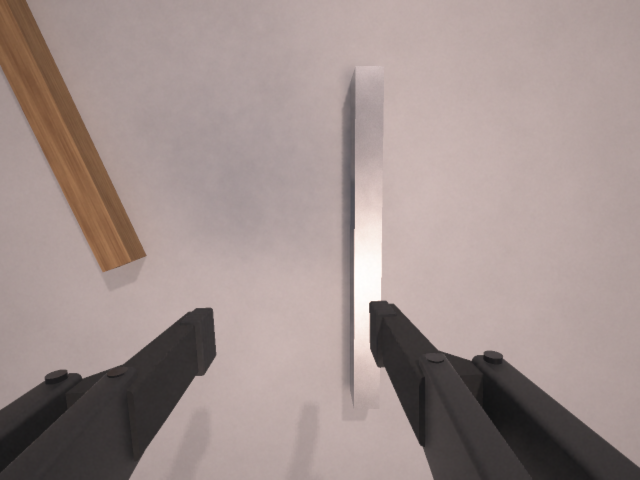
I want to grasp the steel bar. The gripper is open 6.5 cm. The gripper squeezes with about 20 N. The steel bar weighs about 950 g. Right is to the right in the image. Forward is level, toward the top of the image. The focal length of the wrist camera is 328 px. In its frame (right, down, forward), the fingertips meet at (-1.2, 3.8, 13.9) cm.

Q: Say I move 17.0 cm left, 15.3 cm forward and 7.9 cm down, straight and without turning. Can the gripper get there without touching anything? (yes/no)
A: yes

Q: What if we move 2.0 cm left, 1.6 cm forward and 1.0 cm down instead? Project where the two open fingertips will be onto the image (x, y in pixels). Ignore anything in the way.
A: (174, 290) and (321, 284)

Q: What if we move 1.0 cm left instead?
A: (190, 332) and (345, 325)

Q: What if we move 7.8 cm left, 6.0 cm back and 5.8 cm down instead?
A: (116, 390) and (224, 385)

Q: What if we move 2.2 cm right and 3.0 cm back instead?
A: (269, 397) and (419, 390)
